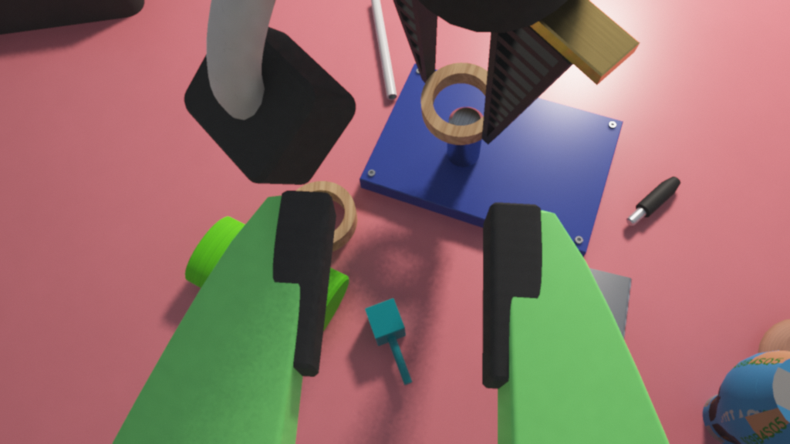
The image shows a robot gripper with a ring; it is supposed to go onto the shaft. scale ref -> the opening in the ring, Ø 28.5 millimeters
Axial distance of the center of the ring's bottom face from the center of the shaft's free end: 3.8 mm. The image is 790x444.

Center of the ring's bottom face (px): [460, 108]
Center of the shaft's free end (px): [466, 119]
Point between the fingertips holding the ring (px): [457, 108]
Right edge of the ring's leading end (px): [500, 111]
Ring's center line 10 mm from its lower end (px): [461, 99]
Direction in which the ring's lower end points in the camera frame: [0.08, 0.25, 0.97]
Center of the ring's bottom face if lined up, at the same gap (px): [467, 114]
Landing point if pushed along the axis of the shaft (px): [460, 113]
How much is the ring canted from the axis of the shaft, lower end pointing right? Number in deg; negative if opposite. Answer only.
0
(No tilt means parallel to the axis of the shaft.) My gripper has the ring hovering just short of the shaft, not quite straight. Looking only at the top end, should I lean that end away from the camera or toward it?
Away from the camera.
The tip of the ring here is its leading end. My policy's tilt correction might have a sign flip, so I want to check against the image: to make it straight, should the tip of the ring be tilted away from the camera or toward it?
The tip should be tilted toward the camera.
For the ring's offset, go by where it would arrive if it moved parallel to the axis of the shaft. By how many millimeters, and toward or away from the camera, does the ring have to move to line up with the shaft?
3.4 mm toward the camera.
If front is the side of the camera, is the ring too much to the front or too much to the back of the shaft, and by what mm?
Too much to the back, 3.4 mm.
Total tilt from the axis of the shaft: 11°
